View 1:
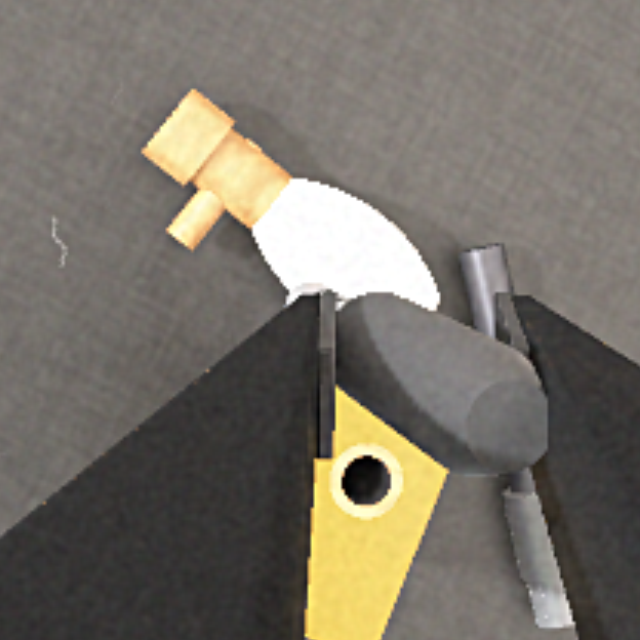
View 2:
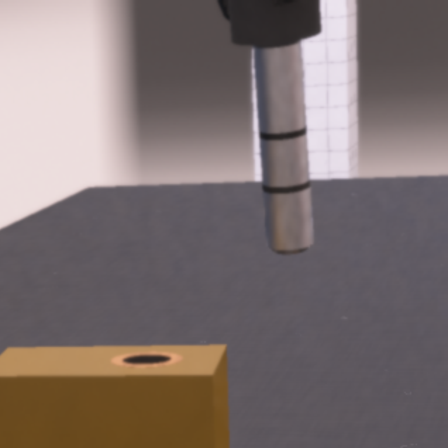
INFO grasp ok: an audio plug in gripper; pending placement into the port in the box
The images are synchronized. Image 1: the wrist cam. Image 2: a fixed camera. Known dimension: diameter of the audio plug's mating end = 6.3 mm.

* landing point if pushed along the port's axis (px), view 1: [298, 301]
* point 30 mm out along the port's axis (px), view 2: [138, 138]
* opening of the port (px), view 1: [366, 480]
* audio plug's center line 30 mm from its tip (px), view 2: [276, 36]
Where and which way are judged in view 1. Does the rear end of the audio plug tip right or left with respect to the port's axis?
right
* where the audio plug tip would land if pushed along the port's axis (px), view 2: [292, 332]
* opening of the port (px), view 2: [146, 359]
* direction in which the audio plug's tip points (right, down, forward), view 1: [-0.27, -0.03, 0.96]
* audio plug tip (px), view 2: [290, 249]
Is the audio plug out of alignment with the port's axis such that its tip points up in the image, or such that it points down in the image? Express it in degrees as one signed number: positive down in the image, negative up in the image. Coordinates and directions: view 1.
-5
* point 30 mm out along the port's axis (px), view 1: [407, 525]
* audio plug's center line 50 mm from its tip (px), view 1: [438, 383]
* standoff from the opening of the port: 12 mm
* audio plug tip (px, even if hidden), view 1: [309, 306]
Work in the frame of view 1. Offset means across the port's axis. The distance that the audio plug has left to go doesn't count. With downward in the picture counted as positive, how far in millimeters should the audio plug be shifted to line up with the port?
+23 mm
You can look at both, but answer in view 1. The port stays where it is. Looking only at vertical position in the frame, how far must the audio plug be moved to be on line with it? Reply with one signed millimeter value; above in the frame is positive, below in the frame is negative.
-23 mm
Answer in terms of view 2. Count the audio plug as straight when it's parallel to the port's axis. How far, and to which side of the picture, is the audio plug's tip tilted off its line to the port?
3° to the right
